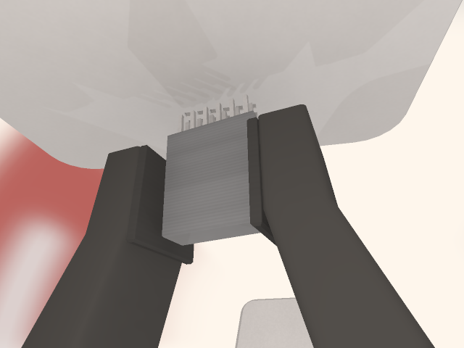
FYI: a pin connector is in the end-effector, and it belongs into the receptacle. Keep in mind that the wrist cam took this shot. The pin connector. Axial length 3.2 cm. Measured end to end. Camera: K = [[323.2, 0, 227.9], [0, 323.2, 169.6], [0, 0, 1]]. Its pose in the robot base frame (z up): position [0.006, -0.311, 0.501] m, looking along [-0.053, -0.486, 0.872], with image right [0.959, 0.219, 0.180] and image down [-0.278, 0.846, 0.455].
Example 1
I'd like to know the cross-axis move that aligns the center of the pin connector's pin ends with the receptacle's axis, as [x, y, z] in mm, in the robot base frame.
[0.3, 0.1, 6.1]
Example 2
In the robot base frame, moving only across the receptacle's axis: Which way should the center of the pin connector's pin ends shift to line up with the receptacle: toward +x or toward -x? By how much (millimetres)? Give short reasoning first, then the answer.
Move to the right ≈ 1.6 mm, along [0.96, 0.20, 0.21]
Move further from the camera ≈ 5.9 mm, along [-0.20, -0.04, 0.98]
x: 1.6 × 0.96 + 5.9 × -0.2 = 0.4 mm
Answer: +x, 0.4 mm
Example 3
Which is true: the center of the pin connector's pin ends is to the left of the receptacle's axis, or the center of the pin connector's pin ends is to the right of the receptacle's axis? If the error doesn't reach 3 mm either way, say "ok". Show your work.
Leading end at (215, 110), receptacle at (221, 114)
Gap along the axis ≈ 3.1 mm
Pushed straight in, it lands at (215, 100)
Its miss has a component of 6.0 px to the left
Scale that way ≈ 3.8 px/mm
Offset = 6.0 / 3.8 = 1.6 mm
Answer: ok
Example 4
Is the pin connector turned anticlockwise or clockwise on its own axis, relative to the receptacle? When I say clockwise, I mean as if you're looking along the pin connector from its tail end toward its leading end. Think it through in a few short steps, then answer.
Across its leading end, its midline runs from (182, 120) to (249, 99)
Matched to the receptacle, that would run from (179, 115) to (251, 104)
So it's rolled about 13° anticlockwise
Answer: Anticlockwise
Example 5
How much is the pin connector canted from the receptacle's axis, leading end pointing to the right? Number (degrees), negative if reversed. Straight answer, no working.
-2
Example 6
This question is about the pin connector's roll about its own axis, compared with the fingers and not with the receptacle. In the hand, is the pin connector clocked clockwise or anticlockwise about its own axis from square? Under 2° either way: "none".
none
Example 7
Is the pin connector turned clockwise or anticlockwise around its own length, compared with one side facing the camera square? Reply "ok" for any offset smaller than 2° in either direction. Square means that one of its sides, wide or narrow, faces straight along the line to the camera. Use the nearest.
Anticlockwise
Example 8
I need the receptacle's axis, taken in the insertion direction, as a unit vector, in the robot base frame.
[0.21, -0.98, 0.00]
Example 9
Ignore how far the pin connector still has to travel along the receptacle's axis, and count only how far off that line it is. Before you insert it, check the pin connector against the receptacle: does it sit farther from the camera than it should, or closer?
Closer
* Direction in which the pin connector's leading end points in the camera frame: [-0.04, -0.88, 0.47]
